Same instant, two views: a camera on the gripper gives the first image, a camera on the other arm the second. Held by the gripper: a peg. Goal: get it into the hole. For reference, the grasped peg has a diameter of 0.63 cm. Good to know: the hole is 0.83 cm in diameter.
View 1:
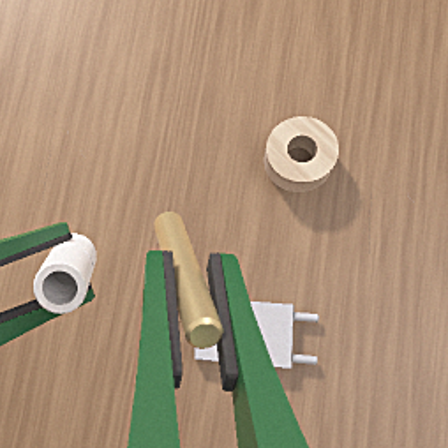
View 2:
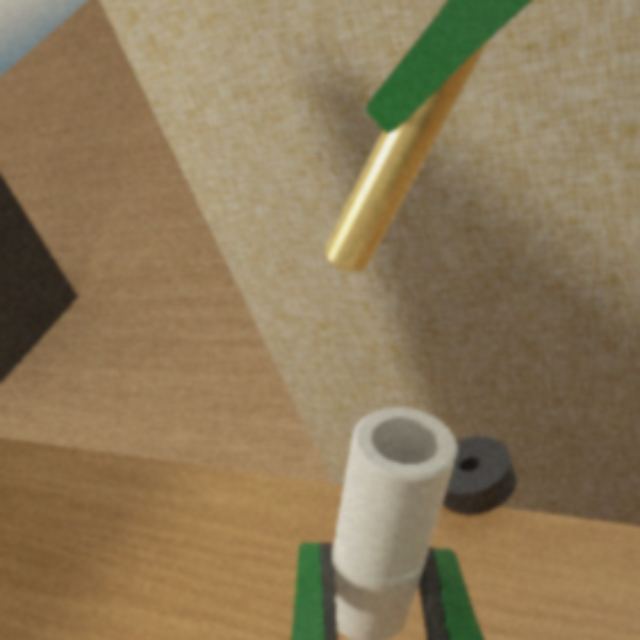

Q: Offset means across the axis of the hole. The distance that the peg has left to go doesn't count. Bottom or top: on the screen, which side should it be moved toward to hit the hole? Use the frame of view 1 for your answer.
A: bottom

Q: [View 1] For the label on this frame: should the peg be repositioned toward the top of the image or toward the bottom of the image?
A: Bottom

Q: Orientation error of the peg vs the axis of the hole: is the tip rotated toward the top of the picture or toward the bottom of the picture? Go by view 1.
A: up

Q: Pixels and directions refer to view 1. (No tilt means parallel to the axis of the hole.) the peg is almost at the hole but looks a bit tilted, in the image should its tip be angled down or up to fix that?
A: its tip should be angled down.

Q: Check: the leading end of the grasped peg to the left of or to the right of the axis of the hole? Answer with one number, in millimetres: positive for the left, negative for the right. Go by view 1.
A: -24

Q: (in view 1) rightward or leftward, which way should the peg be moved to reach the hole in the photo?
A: leftward

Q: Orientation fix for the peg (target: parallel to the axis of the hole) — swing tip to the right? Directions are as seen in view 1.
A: yes

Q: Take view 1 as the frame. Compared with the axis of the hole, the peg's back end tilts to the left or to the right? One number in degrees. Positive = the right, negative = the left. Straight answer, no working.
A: 7

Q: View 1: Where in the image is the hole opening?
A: [59, 288]

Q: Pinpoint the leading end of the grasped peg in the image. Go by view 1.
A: [167, 223]

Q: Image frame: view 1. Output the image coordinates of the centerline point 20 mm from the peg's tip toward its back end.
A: [183, 270]

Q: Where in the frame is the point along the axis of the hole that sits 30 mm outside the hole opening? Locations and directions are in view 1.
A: [41, 329]

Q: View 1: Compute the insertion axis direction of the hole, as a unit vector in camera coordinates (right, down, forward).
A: [0.09, -0.16, 0.98]

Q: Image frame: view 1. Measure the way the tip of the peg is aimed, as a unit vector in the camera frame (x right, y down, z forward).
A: [-0.04, -0.45, 0.89]

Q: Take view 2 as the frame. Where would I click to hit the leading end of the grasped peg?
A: [344, 260]

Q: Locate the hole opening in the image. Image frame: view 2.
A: [405, 440]

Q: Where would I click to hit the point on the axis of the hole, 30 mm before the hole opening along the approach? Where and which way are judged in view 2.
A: [456, 215]

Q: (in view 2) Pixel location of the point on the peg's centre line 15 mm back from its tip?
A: [395, 162]

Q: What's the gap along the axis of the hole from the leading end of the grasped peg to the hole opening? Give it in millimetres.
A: 6 mm

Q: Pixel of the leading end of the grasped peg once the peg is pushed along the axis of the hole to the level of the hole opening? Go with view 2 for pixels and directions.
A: [339, 297]

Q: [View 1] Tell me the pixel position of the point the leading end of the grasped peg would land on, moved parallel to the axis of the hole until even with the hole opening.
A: [167, 218]
